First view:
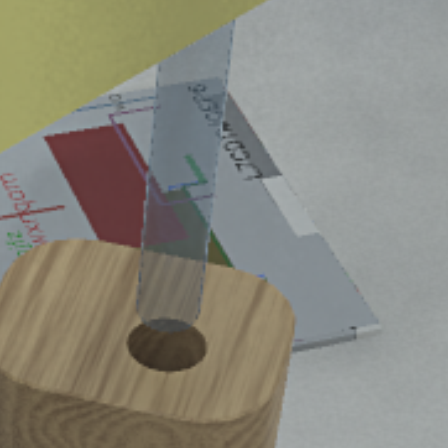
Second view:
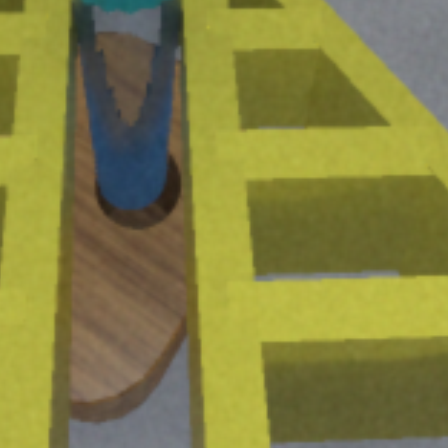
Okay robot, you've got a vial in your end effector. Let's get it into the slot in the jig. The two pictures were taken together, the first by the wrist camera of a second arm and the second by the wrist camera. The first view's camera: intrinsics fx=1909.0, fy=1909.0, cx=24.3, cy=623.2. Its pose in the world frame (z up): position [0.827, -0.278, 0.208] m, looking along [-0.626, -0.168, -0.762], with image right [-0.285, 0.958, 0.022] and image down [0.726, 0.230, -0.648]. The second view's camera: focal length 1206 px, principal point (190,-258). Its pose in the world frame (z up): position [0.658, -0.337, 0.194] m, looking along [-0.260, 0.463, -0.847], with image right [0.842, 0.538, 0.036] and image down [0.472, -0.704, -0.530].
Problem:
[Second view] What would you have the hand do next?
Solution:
It's lined up and straight, so push it straight in.
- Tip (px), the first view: (167,313)
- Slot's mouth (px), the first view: (166,344)
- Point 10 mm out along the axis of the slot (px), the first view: (173,284)
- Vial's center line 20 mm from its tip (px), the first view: (181,185)
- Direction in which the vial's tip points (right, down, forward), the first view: [-0.02, 0.65, 0.76]
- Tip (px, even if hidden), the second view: (131,174)
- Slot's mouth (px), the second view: (137,183)
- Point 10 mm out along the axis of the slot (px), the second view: (137,163)
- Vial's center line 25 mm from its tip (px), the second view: (130,117)
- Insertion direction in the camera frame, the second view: [-0.04, 0.53, 0.85]
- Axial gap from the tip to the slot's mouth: 5 mm
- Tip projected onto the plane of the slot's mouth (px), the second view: (131,183)
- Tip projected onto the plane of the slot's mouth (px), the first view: (164,341)
